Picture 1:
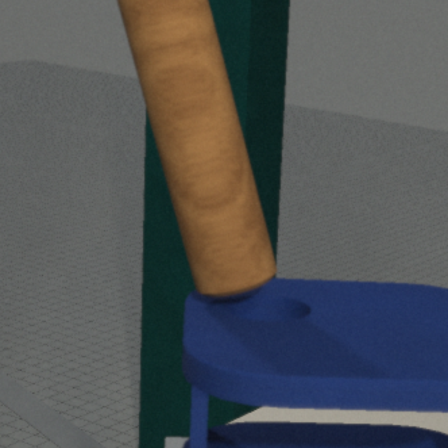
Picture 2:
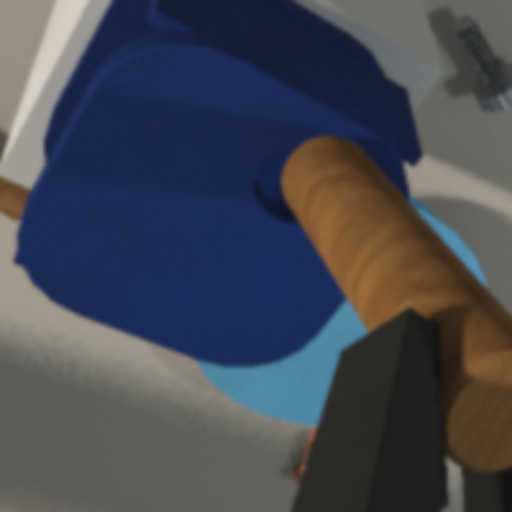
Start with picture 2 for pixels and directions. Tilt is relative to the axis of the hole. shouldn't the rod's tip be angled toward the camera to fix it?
yes
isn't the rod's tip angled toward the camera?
no
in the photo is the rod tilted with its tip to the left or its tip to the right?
left
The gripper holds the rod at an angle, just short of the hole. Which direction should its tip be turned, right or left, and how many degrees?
Right, 12 degrees
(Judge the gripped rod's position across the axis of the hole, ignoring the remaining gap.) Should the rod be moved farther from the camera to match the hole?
Yes
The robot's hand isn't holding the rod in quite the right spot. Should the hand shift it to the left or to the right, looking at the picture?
It should shift it to the left.
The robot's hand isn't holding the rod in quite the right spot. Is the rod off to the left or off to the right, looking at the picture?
It's off to the right.
